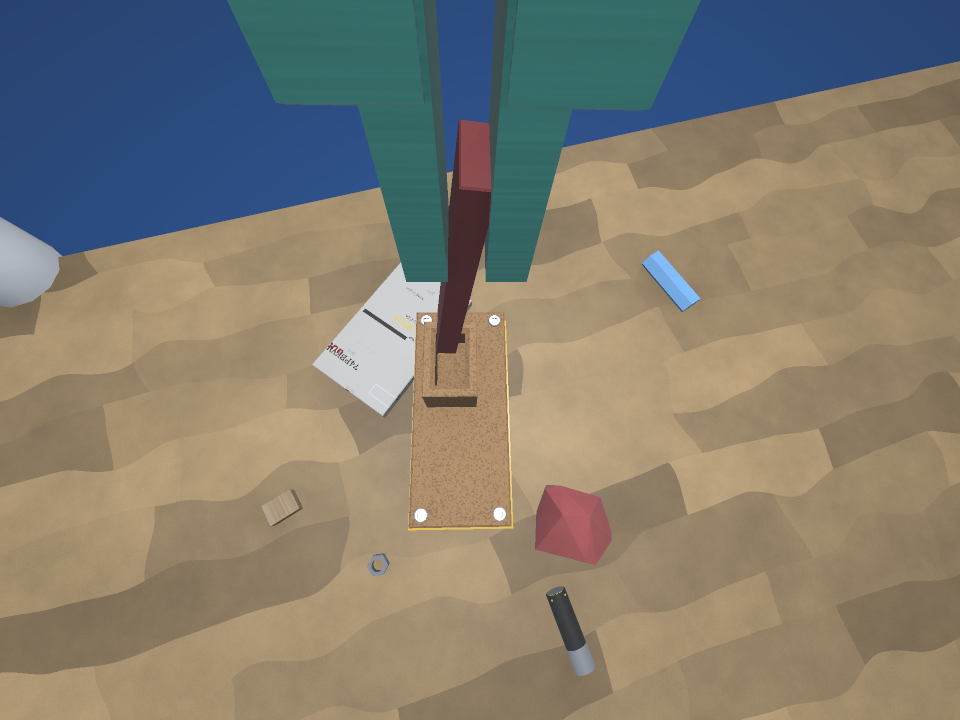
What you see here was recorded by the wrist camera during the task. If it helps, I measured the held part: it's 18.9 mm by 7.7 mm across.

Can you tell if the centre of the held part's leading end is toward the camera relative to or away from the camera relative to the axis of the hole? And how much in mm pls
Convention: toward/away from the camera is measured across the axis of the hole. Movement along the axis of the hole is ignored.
Away, 5.7 mm

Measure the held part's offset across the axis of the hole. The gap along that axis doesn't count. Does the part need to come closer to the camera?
Yes.

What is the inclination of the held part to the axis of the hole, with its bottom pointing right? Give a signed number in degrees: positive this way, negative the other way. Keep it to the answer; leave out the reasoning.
-7

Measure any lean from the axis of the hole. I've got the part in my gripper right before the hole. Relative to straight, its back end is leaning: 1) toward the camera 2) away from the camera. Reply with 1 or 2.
2

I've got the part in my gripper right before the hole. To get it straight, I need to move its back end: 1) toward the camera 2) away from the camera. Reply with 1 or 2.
1
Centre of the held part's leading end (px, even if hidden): (446, 332)
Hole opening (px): (450, 357)
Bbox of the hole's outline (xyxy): [434, 331, 465, 384]
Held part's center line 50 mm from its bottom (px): (459, 259)
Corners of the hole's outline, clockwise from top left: (435, 331), (465, 331), (465, 384), (434, 384)
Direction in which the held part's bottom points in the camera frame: [-0.15, 0.36, 0.92]
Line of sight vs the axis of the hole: 18 degrees
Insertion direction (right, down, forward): [-0.03, 0.30, 0.95]
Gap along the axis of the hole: 16.6 mm
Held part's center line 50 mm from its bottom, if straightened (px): (437, 268)
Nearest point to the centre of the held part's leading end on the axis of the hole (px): (448, 345)
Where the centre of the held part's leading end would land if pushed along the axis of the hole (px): (448, 345)
